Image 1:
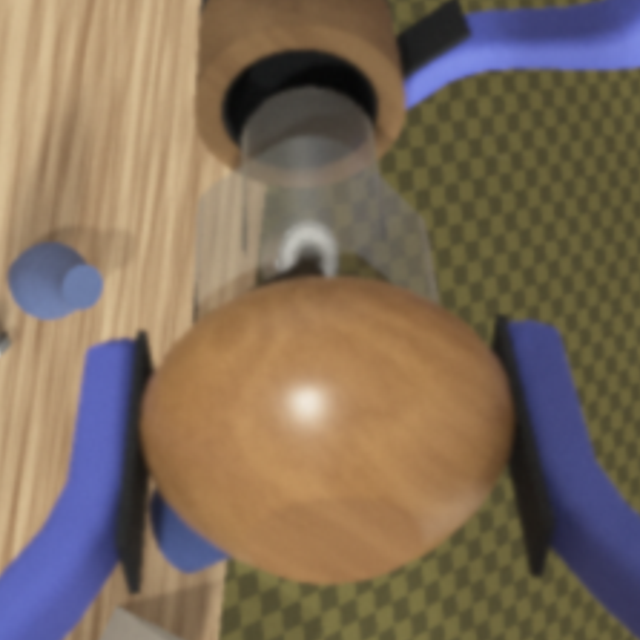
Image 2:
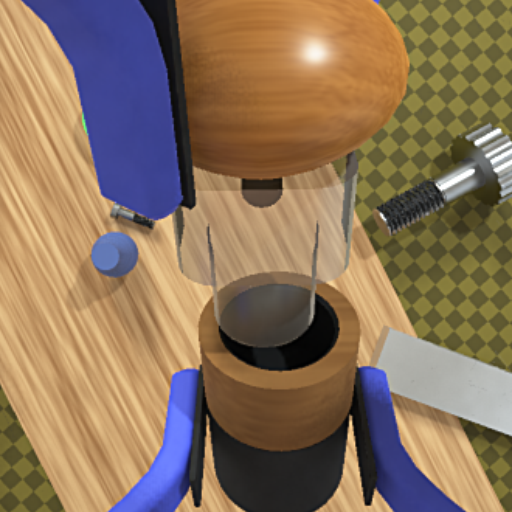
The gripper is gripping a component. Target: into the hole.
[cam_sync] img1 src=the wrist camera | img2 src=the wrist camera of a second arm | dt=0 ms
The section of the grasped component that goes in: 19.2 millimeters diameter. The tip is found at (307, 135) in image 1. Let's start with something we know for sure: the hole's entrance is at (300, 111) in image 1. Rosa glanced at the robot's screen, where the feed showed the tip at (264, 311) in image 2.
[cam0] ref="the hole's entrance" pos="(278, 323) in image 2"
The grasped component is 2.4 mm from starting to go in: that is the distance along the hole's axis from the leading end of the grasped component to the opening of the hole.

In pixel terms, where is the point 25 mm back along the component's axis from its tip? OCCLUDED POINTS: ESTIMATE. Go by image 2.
(262, 203)
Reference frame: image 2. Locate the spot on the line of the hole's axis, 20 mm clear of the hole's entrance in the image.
(278, 241)
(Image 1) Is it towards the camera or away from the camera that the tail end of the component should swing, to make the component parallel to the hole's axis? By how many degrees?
0 deg
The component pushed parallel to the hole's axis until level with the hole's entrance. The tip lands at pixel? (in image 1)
(306, 125)
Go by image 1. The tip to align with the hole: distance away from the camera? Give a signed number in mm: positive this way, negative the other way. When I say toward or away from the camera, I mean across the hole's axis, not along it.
-2.7
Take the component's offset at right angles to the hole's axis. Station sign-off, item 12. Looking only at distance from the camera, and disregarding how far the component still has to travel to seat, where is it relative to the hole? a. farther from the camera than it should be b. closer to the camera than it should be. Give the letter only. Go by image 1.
a
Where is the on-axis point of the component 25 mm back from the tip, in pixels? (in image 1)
(316, 267)
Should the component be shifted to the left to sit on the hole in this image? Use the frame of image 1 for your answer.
Yes
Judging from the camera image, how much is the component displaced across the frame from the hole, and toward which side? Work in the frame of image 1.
0.9 mm toward the right
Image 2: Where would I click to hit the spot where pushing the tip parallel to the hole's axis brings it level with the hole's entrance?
(264, 320)
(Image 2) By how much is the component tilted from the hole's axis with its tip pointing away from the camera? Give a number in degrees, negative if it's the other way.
0
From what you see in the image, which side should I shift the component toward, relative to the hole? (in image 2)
The right
